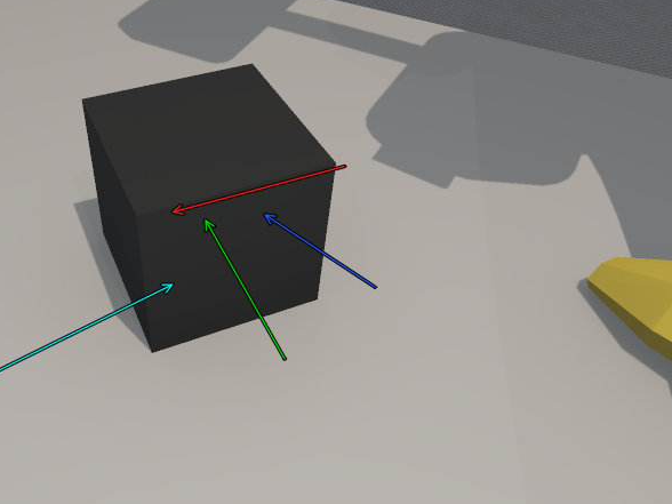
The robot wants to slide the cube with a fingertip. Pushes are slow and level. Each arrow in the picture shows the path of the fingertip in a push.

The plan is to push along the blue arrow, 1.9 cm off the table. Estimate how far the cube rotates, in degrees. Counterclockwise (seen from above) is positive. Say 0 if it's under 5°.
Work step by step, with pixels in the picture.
The push goes from (375, 287) to (265, 215).
In the picture, it goes mostly left.
The center of mass is at (203, 203). Projected to the push's height, it's at (204, 215).
The push's line passes above the center of mass.
Pushing left, above the center of mass, turns it counterclockwise.
Answer: 18
